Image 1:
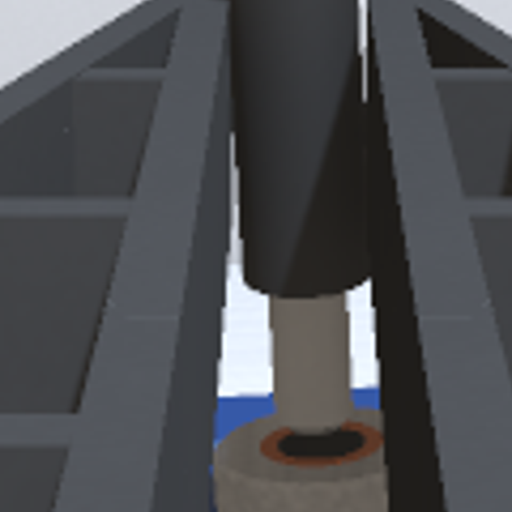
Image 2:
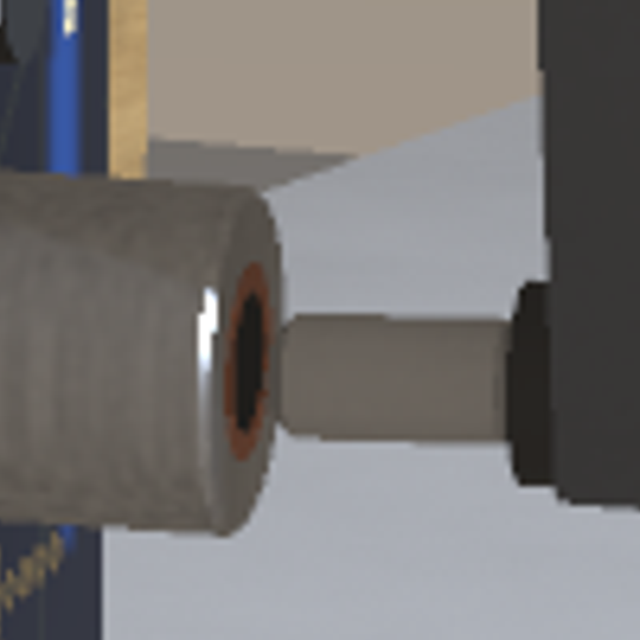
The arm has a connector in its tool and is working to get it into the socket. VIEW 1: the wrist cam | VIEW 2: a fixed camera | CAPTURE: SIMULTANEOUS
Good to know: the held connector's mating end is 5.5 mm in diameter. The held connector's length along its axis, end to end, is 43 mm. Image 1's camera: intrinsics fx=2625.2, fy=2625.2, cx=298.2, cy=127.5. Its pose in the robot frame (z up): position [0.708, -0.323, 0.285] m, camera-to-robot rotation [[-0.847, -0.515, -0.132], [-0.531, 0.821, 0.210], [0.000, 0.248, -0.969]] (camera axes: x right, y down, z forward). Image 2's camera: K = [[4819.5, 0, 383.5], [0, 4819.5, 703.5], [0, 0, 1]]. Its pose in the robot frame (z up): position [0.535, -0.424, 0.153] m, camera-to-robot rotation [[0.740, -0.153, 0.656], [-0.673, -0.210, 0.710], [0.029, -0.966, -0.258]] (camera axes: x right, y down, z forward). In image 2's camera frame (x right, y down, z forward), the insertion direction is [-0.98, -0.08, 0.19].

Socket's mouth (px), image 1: (321, 443)
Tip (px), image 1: (314, 423)
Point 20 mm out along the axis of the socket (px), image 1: (301, 167)
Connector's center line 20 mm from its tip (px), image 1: (300, 150)
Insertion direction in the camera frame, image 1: [0.07, 0.97, 0.25]
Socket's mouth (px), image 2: (248, 362)
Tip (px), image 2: (277, 375)
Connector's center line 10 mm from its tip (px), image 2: (502, 382)
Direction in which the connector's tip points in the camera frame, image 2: [-0.98, -0.04, 0.22]
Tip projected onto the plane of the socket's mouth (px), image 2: (249, 373)
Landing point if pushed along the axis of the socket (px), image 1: (315, 440)
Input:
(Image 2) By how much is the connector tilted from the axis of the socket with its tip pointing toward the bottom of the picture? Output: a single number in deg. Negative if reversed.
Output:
2
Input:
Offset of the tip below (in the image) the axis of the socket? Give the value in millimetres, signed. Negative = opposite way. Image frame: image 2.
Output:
0.5
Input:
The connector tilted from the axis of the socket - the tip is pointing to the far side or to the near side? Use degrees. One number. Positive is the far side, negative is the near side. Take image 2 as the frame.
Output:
2
